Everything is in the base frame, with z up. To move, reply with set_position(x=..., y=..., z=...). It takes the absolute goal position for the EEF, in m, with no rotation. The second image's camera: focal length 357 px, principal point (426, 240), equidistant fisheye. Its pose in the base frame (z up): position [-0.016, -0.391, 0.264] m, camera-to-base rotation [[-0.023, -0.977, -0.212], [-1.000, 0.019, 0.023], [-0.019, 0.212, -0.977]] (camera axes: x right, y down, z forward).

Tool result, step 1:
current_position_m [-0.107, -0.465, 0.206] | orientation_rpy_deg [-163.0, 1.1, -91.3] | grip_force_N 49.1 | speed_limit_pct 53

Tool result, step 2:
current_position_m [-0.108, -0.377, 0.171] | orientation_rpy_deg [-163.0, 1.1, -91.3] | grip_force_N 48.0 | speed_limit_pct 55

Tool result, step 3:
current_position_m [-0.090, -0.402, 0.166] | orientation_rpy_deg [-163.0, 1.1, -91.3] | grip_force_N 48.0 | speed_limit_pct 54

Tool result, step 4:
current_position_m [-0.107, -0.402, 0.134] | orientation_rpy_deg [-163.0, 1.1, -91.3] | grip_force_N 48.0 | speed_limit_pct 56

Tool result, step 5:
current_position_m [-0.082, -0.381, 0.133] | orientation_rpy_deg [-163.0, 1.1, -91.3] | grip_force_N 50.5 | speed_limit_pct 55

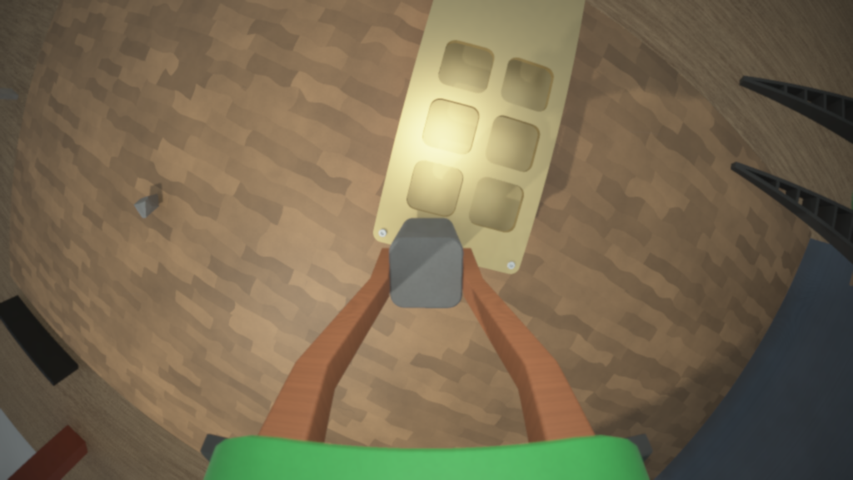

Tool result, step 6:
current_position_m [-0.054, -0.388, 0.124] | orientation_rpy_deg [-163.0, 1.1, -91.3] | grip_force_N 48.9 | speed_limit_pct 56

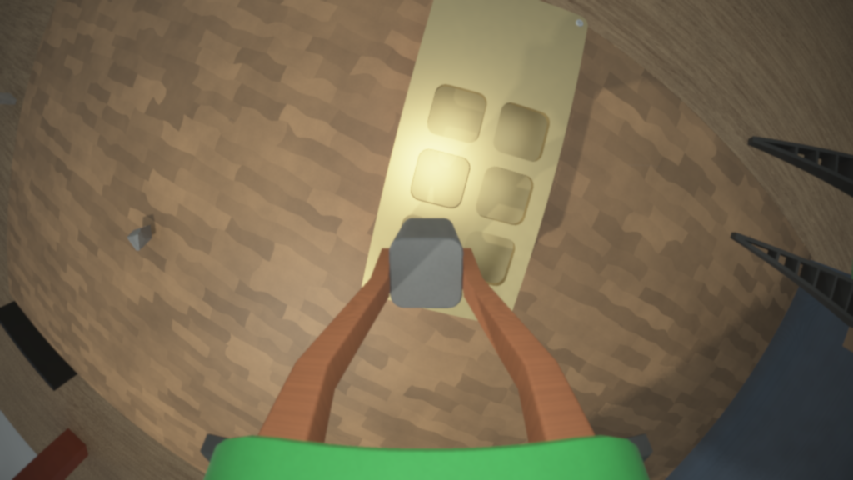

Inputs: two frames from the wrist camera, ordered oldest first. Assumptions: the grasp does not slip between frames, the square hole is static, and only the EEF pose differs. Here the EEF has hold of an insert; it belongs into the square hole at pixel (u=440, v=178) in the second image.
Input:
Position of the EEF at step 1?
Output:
[-0.107, -0.465, 0.206]
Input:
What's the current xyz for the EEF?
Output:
[-0.054, -0.388, 0.124]
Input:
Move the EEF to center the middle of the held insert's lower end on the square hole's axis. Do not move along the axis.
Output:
set_position(x=-0.020, y=-0.395, z=0.124)
